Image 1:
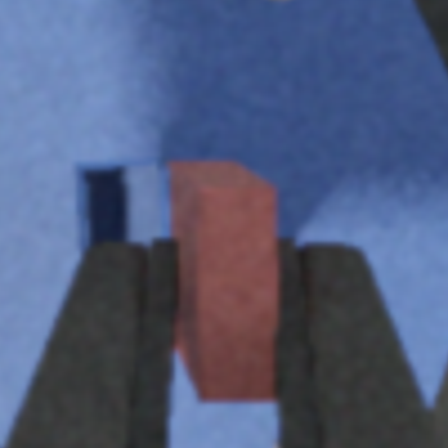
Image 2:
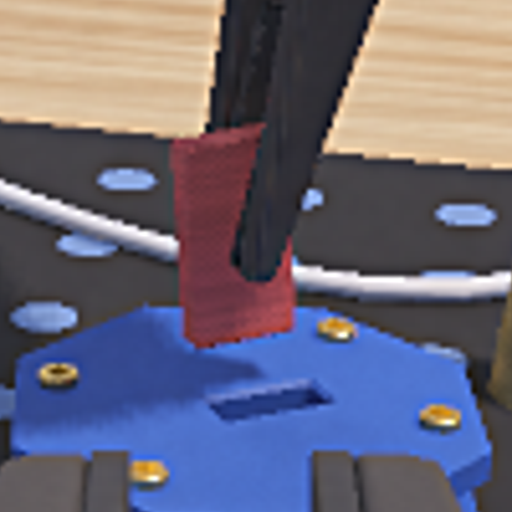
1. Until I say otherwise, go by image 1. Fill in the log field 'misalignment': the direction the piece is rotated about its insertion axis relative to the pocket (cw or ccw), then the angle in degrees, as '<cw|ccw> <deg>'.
cw 3

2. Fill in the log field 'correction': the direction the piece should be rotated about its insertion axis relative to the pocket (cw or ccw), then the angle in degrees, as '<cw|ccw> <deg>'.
ccw 3

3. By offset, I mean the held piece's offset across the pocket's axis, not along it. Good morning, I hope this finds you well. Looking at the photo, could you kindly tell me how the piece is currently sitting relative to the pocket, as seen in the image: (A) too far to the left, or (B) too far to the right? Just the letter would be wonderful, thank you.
B

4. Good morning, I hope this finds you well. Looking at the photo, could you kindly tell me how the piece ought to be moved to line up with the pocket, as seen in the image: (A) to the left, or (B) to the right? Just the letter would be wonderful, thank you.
A

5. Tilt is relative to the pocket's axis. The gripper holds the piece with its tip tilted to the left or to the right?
The tip is tilted to the left.

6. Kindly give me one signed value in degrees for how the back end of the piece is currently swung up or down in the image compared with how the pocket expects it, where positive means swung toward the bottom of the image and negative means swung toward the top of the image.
-4°

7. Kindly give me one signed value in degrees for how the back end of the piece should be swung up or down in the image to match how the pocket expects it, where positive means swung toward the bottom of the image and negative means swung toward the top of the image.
+4°

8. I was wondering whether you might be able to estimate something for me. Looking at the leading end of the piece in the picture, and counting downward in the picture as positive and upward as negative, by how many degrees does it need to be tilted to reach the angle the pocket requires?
-4°

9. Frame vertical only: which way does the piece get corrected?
Toward the bottom

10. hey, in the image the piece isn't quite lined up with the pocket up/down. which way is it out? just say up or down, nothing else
up

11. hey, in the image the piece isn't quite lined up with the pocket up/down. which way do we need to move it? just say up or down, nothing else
down
